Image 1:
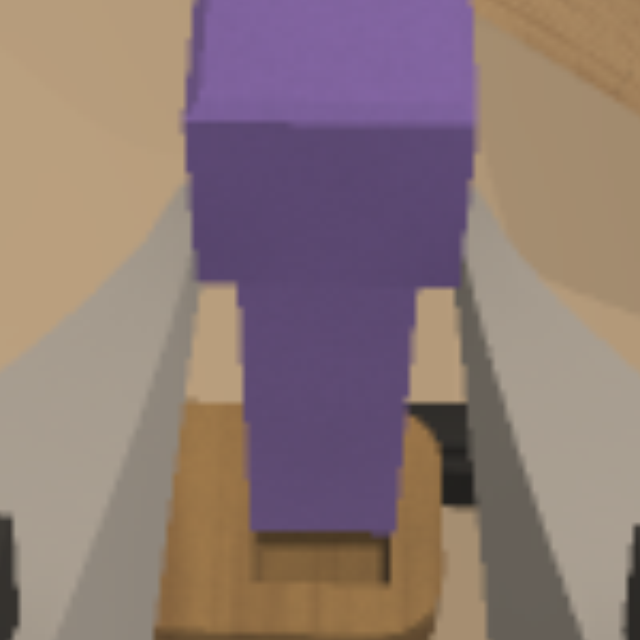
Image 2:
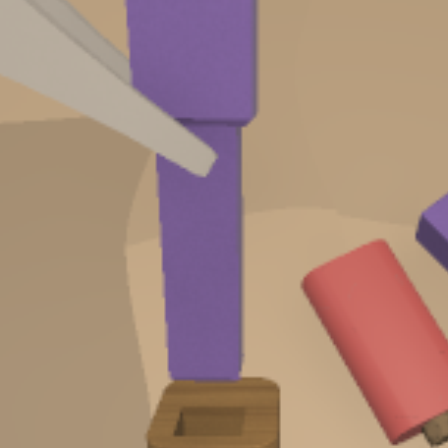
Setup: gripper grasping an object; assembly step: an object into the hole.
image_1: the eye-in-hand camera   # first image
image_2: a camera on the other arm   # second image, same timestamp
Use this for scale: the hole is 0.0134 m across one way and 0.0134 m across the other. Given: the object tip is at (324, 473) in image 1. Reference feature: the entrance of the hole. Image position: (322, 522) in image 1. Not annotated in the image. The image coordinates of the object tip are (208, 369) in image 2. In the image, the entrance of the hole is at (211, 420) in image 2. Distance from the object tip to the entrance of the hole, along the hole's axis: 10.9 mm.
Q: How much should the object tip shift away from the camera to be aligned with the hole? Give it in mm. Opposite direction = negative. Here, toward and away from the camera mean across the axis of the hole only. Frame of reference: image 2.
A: 0.0

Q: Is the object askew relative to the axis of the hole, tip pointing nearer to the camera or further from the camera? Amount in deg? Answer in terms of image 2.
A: 0 deg

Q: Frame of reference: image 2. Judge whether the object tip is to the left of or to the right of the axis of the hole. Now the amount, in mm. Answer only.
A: 0.0 mm

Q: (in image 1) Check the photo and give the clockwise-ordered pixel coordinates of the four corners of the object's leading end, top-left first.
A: (264, 418), (386, 421), (386, 529), (259, 526)

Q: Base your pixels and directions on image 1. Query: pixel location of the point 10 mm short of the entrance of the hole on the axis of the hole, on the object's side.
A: (324, 477)

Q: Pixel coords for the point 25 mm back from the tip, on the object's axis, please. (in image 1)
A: (326, 331)

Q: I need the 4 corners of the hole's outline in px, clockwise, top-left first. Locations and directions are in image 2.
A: (182, 406), (246, 406), (242, 435), (172, 435)

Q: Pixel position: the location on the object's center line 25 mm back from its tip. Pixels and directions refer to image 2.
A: (203, 239)

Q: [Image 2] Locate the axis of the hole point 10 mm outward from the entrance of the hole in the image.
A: (208, 374)

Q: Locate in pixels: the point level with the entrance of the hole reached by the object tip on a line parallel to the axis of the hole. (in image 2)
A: (211, 420)

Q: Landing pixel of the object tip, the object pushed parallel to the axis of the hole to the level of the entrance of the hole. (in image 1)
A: (322, 522)
